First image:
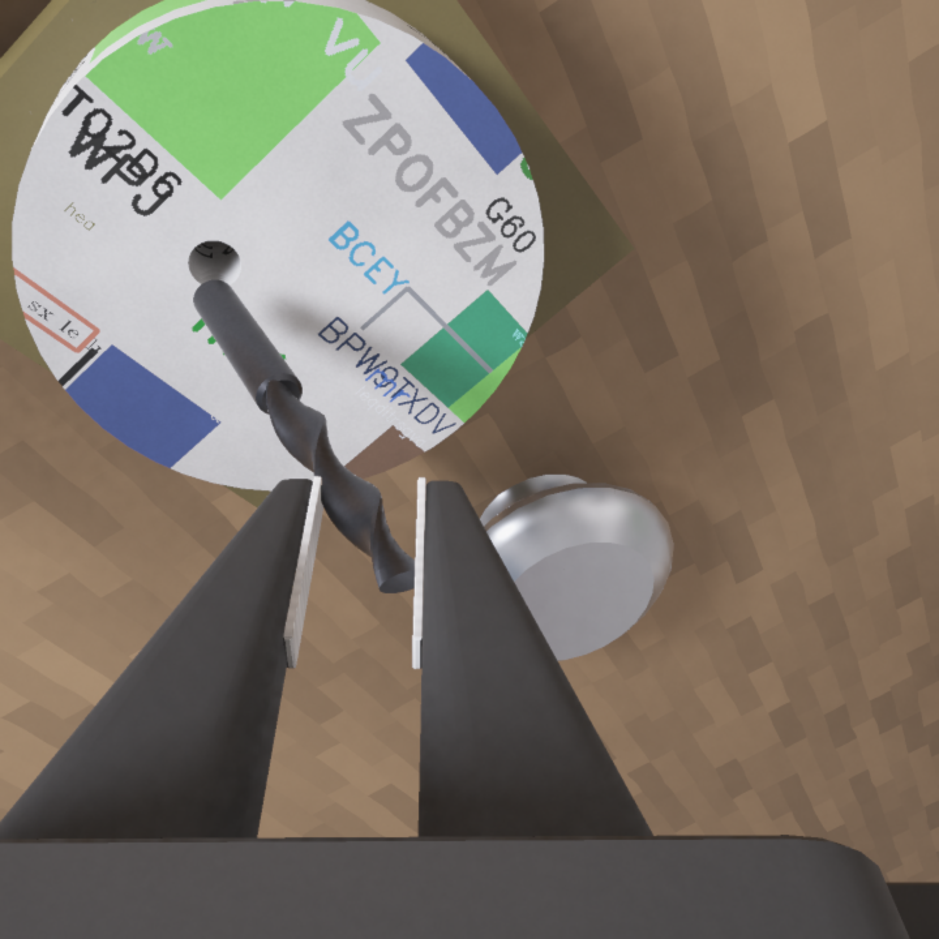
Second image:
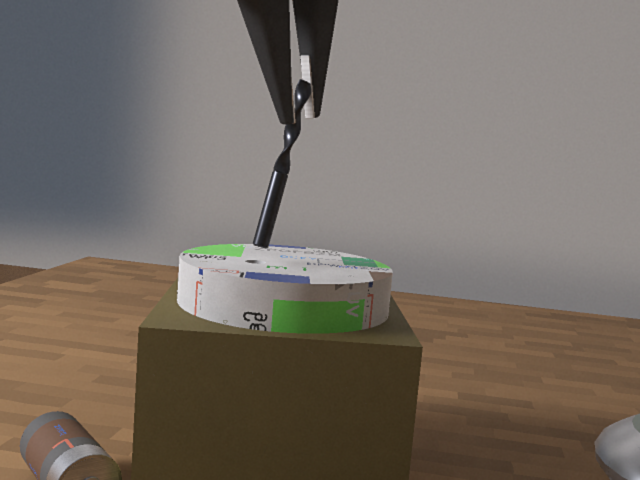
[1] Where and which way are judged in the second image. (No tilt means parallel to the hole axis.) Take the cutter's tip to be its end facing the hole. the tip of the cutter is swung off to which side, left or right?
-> left
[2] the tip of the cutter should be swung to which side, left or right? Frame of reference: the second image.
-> right
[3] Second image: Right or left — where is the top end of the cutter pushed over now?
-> It is pushed over to the right.
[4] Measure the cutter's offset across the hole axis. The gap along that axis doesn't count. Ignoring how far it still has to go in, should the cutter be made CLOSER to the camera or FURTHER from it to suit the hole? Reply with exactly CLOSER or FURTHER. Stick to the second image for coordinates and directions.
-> FURTHER
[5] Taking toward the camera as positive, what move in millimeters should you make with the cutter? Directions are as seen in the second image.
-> -3.1 mm
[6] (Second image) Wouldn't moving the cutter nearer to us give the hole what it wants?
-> No
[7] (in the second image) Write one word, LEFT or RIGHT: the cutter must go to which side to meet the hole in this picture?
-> LEFT
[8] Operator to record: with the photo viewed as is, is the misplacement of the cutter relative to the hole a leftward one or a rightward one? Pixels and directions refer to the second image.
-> Rightward
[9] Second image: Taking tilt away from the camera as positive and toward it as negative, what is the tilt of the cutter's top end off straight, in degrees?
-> +10.4°
